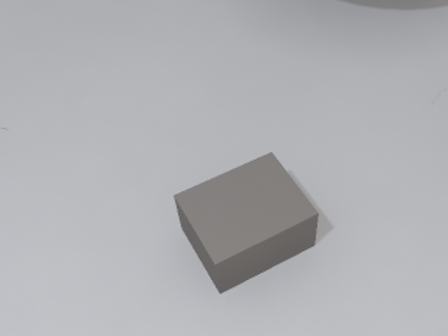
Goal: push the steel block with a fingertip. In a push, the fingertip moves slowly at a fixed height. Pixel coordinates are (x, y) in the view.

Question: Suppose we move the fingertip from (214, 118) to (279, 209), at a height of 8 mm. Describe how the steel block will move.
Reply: It slides, and turns clockwise by about 45° (seen from above).
